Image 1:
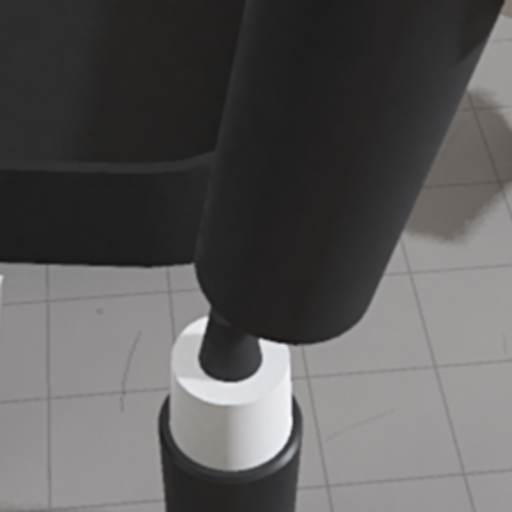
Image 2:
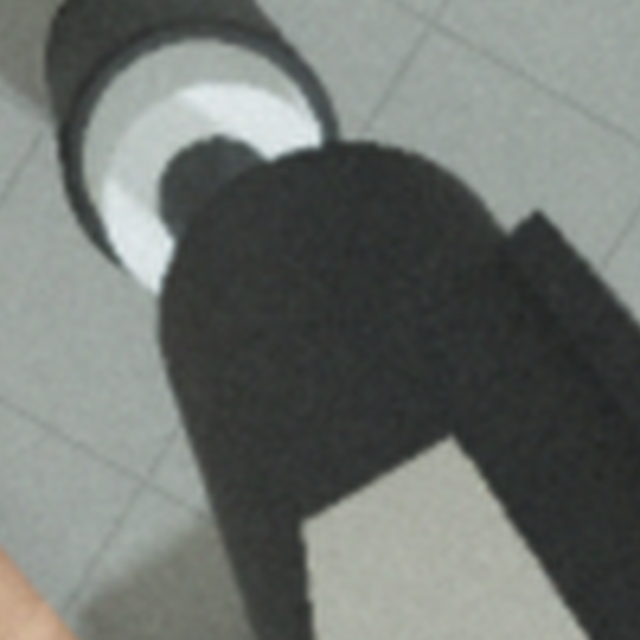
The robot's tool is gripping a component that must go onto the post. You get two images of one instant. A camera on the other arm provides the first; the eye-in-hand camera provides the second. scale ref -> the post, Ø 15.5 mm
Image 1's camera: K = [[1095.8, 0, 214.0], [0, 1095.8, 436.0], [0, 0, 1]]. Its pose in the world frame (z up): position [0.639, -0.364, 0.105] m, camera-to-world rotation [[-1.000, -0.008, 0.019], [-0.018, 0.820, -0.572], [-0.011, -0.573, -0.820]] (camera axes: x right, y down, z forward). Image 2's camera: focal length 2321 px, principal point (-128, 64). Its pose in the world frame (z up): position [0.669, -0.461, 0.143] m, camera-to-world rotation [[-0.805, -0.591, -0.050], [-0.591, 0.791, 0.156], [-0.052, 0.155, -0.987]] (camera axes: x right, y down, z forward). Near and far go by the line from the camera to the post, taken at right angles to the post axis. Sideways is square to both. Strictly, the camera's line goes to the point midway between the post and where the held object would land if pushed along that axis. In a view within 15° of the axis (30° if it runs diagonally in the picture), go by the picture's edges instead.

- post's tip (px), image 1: (230, 310)
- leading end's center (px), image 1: (284, 271)
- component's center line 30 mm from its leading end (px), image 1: (355, 49)
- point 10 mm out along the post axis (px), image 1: (230, 246)
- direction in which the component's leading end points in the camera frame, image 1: [-0.15, 0.49, 0.86]
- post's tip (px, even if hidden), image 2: (233, 229)
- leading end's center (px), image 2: (334, 307)
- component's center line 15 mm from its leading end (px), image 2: (401, 435)
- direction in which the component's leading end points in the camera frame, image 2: [-0.03, -0.31, 0.95]
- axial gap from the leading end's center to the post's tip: 5.7 mm
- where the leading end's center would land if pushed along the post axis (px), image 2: (320, 282)
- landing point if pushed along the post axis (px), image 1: (282, 306)
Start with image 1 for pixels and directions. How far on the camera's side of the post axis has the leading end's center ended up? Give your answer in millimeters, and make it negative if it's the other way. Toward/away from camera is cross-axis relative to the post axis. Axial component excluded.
-0.7
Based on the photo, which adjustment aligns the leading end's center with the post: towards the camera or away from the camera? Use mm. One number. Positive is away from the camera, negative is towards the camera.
-0.7
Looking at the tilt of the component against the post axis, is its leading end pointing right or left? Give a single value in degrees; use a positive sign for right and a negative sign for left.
-9
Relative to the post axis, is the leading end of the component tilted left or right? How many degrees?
left, 9°
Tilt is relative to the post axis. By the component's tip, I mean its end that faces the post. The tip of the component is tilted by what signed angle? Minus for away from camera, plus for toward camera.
-5°
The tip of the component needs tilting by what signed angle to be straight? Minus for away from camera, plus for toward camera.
+5°
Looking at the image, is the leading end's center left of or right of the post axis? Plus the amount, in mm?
right, 5.8 mm
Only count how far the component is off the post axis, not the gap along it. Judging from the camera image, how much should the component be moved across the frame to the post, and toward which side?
5.8 mm toward the left
